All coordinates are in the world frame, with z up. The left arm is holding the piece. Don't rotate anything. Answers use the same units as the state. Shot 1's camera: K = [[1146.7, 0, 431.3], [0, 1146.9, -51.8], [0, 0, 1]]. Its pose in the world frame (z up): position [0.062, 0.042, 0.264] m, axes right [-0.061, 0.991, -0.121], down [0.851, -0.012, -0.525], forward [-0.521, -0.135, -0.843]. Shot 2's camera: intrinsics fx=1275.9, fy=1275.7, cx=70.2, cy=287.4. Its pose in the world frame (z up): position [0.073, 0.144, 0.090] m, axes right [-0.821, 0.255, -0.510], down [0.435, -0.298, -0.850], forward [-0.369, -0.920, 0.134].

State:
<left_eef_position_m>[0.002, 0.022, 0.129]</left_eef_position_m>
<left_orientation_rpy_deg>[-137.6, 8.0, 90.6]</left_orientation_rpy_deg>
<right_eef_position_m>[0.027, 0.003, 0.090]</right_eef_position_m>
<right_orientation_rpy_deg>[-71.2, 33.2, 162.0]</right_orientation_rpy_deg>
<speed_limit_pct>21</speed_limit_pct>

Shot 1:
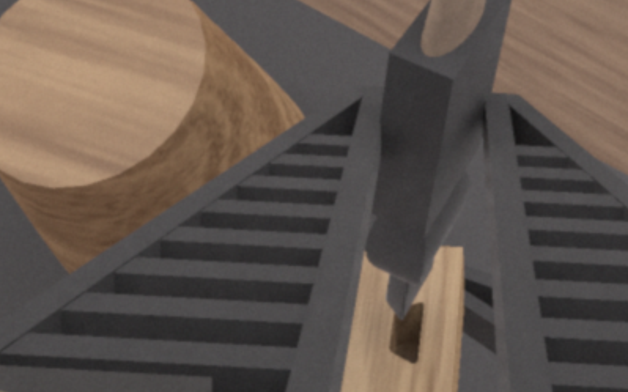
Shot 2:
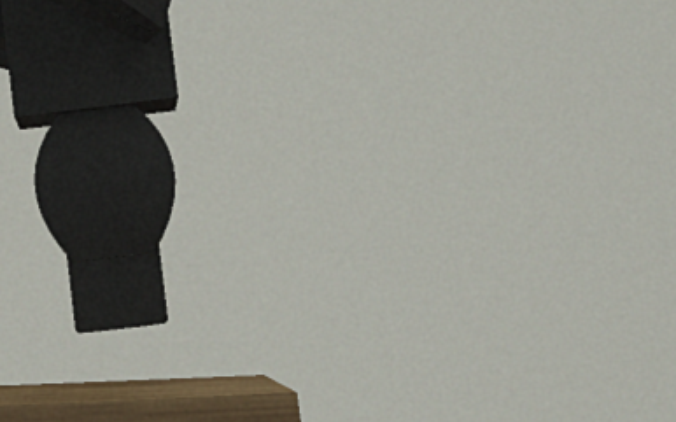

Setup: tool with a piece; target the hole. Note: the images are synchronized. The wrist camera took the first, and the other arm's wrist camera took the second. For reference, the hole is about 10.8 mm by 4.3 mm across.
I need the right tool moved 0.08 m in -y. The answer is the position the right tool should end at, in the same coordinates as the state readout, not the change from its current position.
[0.027, -0.077, 0.090]
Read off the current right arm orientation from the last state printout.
[-71.2, 33.2, 162.0]
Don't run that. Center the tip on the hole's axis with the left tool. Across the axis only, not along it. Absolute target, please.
[0.004, 0.022, 0.130]
